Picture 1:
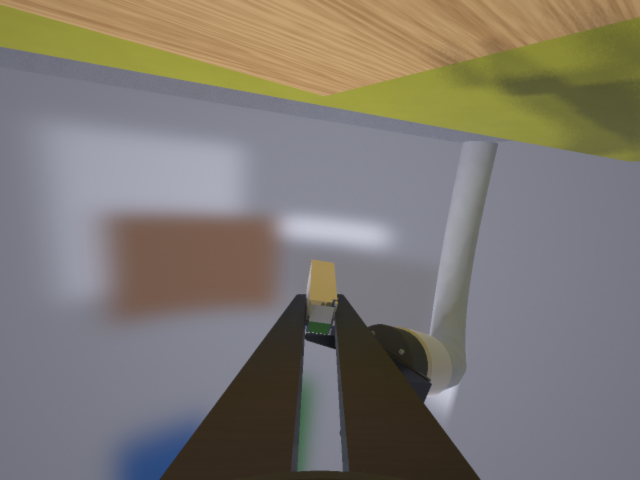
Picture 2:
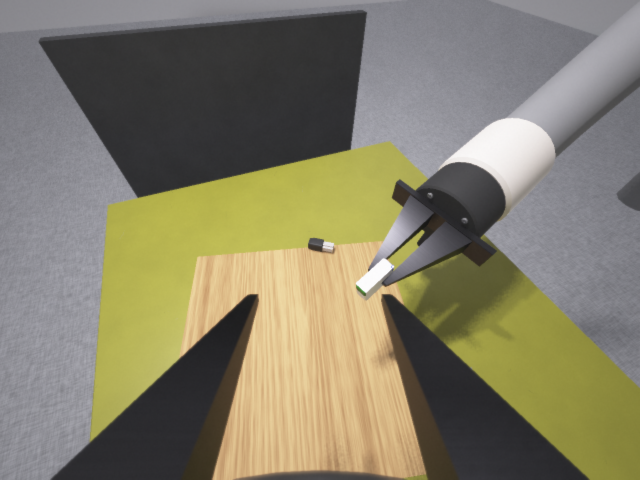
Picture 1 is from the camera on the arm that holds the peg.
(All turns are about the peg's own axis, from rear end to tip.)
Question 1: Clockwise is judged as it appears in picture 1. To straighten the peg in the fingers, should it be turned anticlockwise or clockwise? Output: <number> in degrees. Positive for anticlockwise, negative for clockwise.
+9.5
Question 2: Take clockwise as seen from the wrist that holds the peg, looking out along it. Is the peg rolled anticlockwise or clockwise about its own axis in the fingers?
clockwise
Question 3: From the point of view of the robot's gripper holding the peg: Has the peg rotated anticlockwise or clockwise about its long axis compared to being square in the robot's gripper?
clockwise
